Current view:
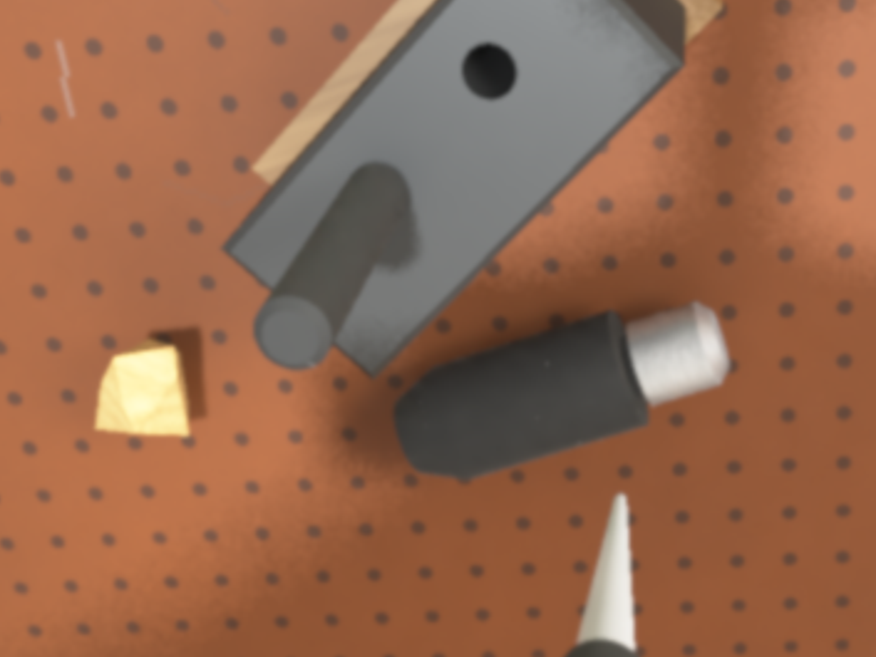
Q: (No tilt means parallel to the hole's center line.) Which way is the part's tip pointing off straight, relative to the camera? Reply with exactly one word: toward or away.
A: away
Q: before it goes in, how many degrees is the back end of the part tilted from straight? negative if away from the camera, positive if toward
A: +2°
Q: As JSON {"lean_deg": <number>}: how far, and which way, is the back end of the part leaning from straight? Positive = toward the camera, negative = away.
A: {"lean_deg": 2}
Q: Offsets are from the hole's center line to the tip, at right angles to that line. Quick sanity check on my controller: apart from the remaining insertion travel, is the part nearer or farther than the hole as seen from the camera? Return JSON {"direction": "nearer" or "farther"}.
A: {"direction": "farther"}
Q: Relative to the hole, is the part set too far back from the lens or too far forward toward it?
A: Too far back from the lens, 28.6 mm.
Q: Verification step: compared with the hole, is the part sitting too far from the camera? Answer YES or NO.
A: YES
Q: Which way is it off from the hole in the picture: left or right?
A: Right
